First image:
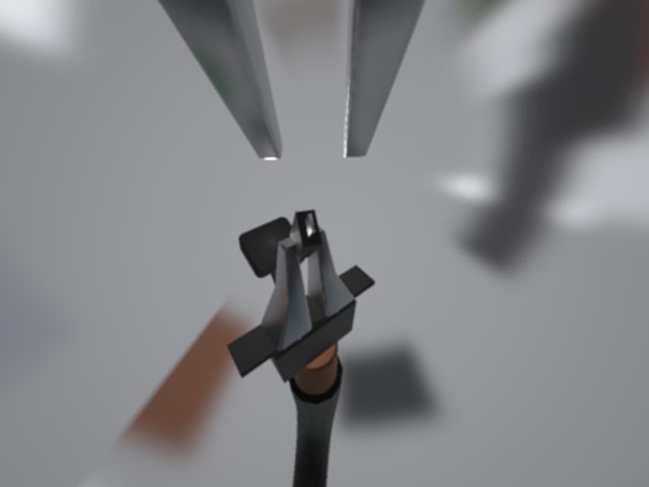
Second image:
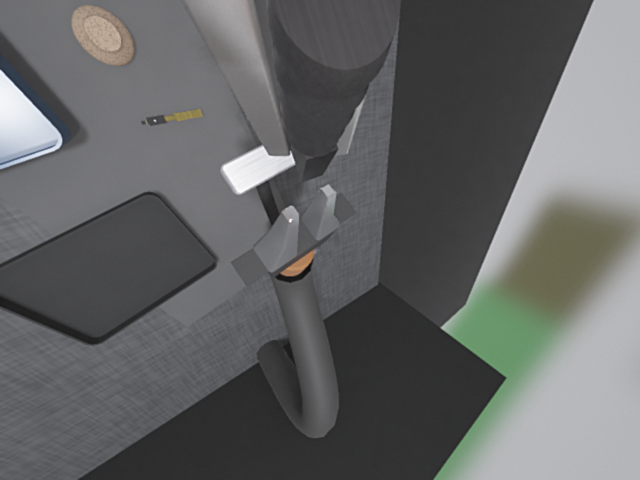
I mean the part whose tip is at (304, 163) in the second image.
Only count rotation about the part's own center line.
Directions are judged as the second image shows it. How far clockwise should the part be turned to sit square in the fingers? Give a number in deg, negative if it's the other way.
18
